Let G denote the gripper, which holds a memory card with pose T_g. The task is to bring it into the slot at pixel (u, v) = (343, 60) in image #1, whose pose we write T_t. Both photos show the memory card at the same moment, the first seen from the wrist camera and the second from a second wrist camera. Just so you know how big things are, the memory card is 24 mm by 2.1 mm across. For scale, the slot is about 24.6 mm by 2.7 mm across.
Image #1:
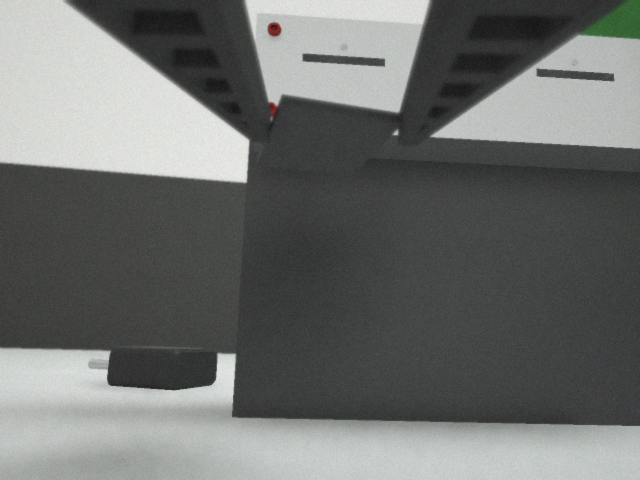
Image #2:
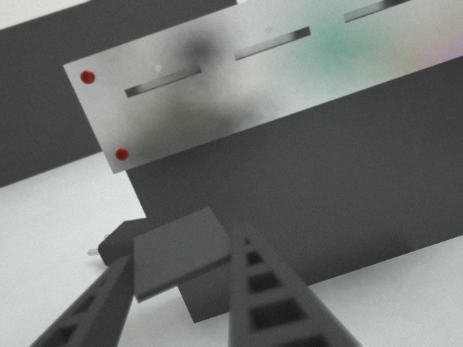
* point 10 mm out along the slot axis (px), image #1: [347, 40]
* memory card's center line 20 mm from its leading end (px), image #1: [327, 134]
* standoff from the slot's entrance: 16 mm
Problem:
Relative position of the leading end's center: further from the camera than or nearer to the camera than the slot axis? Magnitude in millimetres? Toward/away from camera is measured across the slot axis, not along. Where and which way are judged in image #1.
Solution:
41 mm nearer
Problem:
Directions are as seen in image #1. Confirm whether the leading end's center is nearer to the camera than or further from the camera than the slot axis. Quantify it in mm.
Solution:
41 mm nearer
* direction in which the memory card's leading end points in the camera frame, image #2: [-0.26, -0.22, 0.94]
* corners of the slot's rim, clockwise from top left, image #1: [302, 53], [384, 58], [384, 66], [302, 61]
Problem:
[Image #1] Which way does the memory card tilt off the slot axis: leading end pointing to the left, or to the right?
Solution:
left
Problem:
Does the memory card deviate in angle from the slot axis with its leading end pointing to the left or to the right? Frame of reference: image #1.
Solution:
left
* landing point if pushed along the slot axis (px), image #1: [303, 186]
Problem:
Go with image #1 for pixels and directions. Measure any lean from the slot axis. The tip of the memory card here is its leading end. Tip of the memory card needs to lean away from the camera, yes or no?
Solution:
Yes
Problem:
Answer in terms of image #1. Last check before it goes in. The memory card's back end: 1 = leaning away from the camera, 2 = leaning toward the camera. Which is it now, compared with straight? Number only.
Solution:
1
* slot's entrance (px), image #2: [163, 81]
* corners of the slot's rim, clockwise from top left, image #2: [124, 89], [199, 64], [202, 72], [127, 98]
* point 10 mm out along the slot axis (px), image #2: [159, 83]
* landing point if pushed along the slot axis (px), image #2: [176, 203]
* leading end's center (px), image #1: [305, 166]
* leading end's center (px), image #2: [173, 224]
